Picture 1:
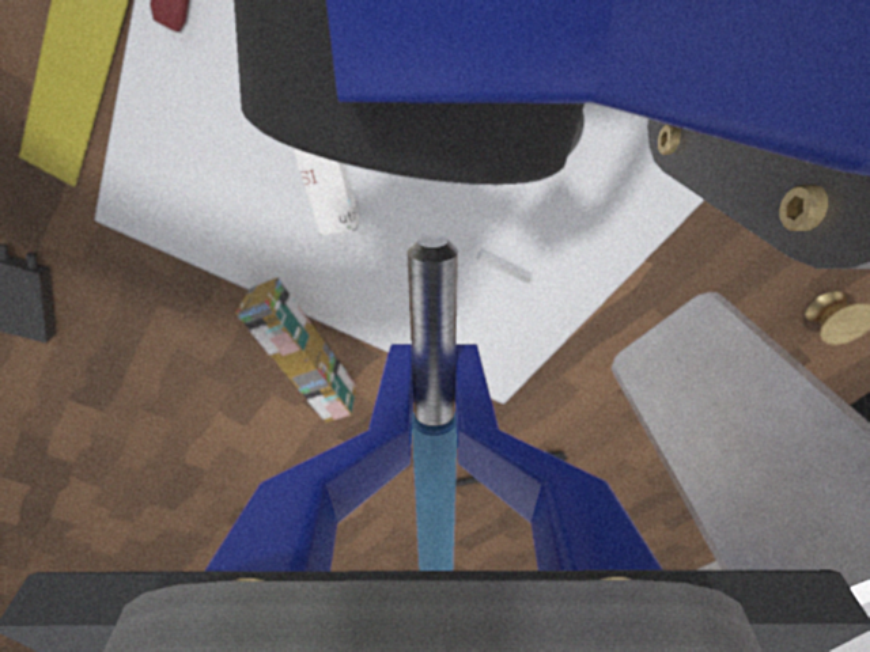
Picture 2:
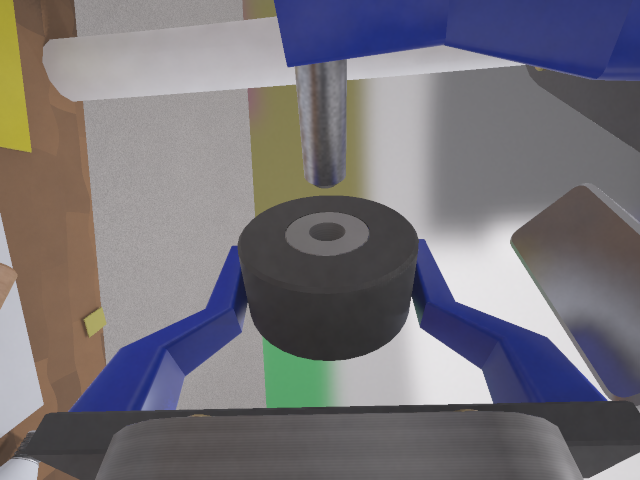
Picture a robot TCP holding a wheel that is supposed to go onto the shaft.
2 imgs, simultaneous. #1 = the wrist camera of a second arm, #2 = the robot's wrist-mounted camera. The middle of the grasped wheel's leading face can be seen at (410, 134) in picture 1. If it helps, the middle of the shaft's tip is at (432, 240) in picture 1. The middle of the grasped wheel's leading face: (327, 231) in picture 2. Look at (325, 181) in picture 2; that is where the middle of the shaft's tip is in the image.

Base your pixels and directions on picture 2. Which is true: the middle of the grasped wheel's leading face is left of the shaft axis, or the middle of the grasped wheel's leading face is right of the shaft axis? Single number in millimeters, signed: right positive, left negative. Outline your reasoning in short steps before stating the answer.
Leading end at (327, 231), shaft at (325, 181)
Gap along the axis ≈ 15.4 mm
Pushed straight on, it lands at (324, 174)
Its miss has a component of 0.2 px left
Scale that way ≈ 4.97 px/mm
Offset = 0.2 / 4.97 = 0.0 mm
Answer: 0.0

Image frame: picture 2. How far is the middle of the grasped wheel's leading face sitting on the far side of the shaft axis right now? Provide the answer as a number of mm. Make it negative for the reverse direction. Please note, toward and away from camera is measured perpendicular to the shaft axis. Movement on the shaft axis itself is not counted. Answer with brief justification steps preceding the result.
Picture 2: leading end at (327, 231), shaft at (325, 181)
Picture 1: leading end at (410, 134), shaft at (432, 240)
Let g be the gap along the axis, d the offset away from picture 2's camera, and s the offset to the right in picture 2
s ≈ 0.0 mm
In picture 2 it looks 11.5 mm out along the axis: 0.85 g - 0.53 d = 11.5
In picture 1 it looks -2.9 mm across the axis (right is positive): -1.0 d - 0.02 s = -2.9
Solving: g = 15.3 mm, d = 2.9 mm
Answer: 2.9

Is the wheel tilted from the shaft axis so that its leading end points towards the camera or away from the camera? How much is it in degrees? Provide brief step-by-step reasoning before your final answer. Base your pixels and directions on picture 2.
Leading end at (327, 231)
10 mm back along its center line: (328, 265)
If it were straight, that would be at (328, 260)
The difference has a component of 4.9 px towards the camera
At about 2.85 px/mm, that's 4.9 / 2.85 = 1.7 mm
Its rear end leans asin(1.7 / 10) = 10° that way, so its leading end points away from the camera
Answer: away, 10°

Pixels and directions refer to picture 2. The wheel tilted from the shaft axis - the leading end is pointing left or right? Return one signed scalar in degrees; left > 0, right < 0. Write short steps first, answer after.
Leading end at (327, 231)
10 mm back along its center line: (328, 265)
If it were straight, that would be at (328, 260)
The difference has a component of 0.4 px left
At about 3.94 px/mm, that's 0.4 / 3.94 = 0.1 mm
Its rear end leans asin(0.1 / 10) = 1° that way, so its leading end points right
Answer: -1
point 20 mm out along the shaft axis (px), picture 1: (431, 96)
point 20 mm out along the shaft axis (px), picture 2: (328, 253)
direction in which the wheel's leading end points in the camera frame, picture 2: [-0.04, -0.84, -0.54]
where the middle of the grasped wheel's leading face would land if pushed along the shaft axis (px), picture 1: (413, 240)
